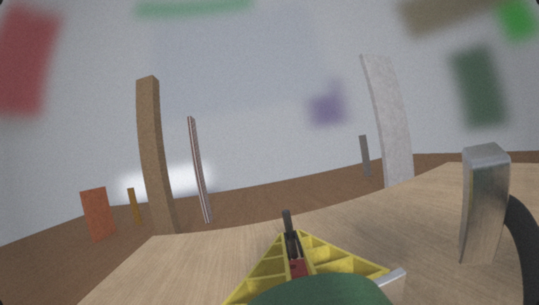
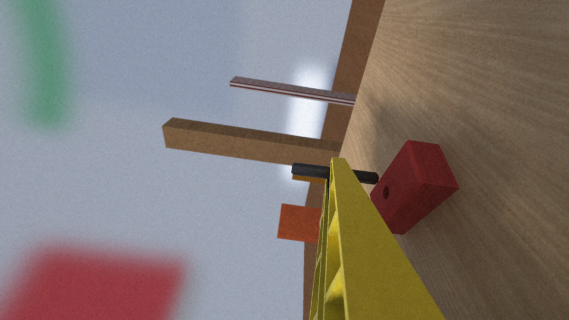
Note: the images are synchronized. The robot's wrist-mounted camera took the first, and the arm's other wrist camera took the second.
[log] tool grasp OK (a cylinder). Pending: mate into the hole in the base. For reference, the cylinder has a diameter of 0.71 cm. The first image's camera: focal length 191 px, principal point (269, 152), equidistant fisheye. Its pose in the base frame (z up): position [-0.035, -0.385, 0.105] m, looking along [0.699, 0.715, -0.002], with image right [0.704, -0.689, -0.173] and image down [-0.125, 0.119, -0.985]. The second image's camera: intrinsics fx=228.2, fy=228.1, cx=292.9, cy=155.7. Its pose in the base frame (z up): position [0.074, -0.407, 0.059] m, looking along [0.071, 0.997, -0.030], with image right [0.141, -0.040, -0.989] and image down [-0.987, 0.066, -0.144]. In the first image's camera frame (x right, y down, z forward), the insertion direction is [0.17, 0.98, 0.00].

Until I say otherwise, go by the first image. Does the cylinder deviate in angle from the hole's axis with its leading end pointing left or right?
right

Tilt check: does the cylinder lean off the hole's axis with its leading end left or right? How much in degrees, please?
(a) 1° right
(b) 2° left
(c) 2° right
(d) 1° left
c
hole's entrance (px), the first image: (292, 266)
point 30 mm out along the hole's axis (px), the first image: (287, 238)

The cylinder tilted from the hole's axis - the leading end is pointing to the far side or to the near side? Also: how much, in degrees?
0°
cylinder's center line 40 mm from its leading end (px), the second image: (307, 170)

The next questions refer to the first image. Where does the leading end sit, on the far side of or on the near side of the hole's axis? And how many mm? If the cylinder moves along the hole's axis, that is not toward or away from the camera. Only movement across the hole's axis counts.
far side, 6 mm
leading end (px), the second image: (377, 178)
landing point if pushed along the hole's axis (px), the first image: (295, 262)
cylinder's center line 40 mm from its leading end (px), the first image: (287, 219)
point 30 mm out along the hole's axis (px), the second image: (332, 185)
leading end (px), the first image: (294, 258)
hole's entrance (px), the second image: (385, 192)

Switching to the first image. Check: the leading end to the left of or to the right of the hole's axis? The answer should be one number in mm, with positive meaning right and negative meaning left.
3

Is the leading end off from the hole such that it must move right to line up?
no
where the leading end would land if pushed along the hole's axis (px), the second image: (385, 180)

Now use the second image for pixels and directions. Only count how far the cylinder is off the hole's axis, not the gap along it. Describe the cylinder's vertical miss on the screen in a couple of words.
Too far up

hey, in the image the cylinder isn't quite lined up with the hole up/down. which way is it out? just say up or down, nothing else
up

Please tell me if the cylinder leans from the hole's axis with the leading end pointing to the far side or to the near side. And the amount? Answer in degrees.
near side, 1°

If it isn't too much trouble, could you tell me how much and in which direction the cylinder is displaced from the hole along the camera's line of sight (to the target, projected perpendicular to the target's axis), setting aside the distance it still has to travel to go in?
2 mm away from the camera
